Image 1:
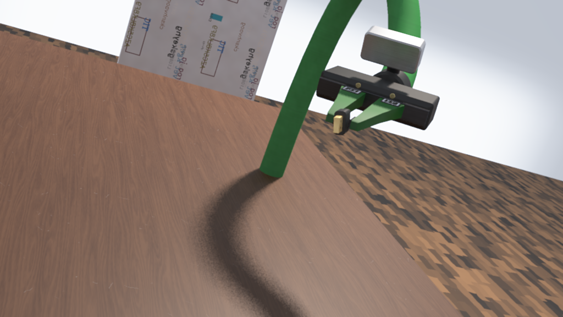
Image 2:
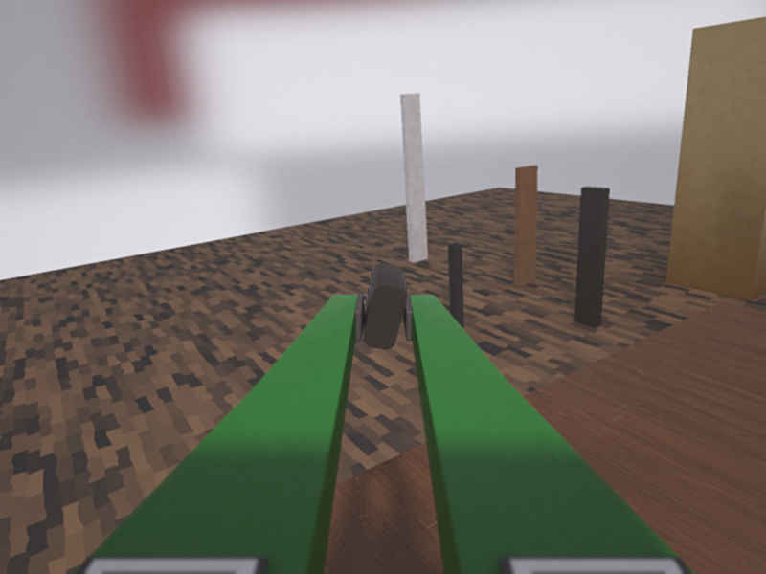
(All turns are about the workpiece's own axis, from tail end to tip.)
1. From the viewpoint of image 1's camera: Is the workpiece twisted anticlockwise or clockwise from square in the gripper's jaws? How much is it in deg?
Anticlockwise, 13°

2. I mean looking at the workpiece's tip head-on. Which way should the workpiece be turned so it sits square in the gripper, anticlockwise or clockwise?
Clockwise
